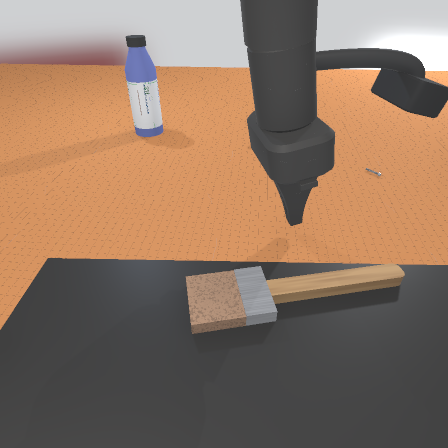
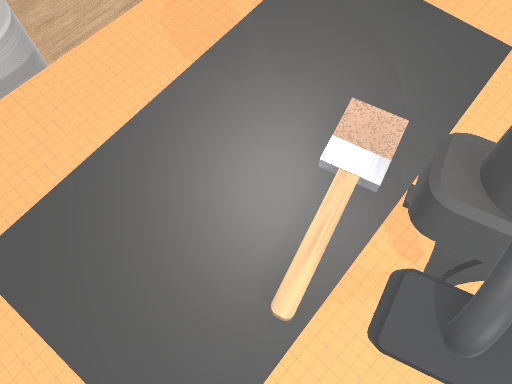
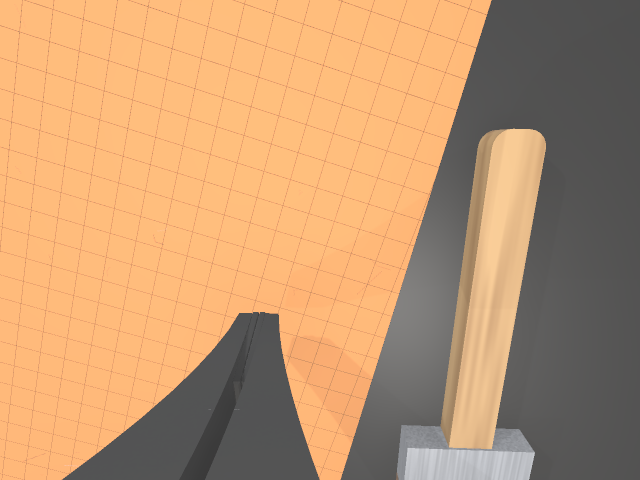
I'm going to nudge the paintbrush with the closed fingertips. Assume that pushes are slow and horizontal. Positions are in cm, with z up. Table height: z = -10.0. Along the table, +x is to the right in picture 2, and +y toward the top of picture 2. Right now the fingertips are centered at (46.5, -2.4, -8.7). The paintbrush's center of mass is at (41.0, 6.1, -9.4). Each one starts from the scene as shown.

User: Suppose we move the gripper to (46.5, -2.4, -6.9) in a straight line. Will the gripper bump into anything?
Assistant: No.

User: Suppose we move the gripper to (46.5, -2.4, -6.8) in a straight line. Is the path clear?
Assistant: Yes

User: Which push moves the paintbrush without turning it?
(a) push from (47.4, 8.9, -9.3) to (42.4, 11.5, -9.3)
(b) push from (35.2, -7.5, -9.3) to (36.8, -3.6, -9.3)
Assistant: (b)

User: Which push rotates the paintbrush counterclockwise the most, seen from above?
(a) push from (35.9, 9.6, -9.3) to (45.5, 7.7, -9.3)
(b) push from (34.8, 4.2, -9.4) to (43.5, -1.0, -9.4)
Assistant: (b)

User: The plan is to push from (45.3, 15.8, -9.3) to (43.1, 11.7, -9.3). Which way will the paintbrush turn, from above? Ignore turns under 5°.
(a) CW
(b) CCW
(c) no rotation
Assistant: c

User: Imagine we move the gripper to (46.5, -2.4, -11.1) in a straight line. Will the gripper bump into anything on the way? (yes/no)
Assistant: yes
